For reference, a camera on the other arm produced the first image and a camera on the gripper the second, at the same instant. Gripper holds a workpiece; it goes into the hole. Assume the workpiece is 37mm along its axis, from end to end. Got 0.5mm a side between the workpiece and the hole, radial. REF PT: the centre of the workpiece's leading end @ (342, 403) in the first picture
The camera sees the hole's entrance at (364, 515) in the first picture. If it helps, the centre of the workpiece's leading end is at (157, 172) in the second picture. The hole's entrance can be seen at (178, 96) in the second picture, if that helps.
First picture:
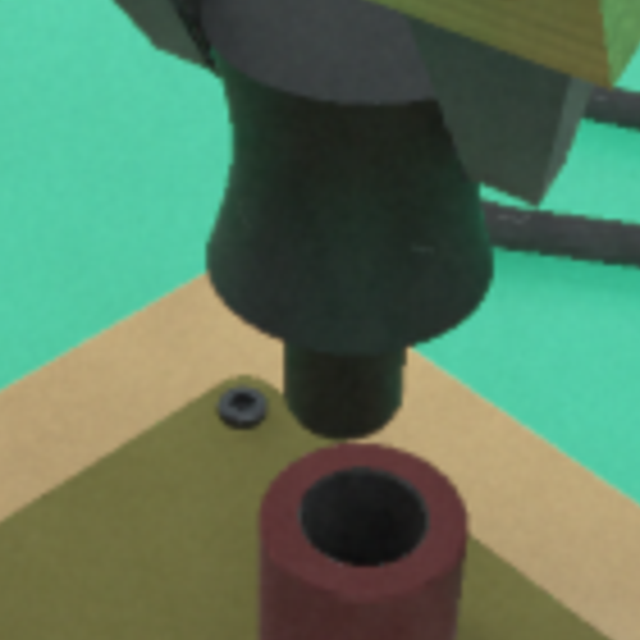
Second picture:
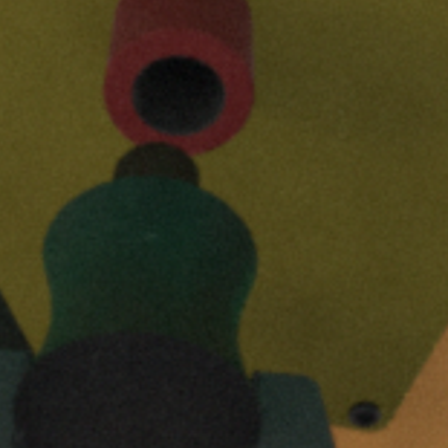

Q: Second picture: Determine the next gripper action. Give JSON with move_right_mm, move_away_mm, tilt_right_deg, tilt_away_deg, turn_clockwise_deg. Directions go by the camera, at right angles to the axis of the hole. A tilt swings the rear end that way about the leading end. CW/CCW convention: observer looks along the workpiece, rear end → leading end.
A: {"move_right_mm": 1.8, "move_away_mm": -1.5, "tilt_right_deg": 0, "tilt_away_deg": 0, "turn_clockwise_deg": 0}
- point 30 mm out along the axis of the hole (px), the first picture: (380, 250)
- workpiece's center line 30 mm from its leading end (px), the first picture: (357, 102)
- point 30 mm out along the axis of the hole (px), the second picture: (168, 256)
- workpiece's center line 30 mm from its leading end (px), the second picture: (141, 362)
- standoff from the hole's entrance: 13.8 mm
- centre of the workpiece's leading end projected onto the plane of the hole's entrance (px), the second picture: (162, 105)
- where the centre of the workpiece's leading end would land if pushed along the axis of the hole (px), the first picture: (337, 516)
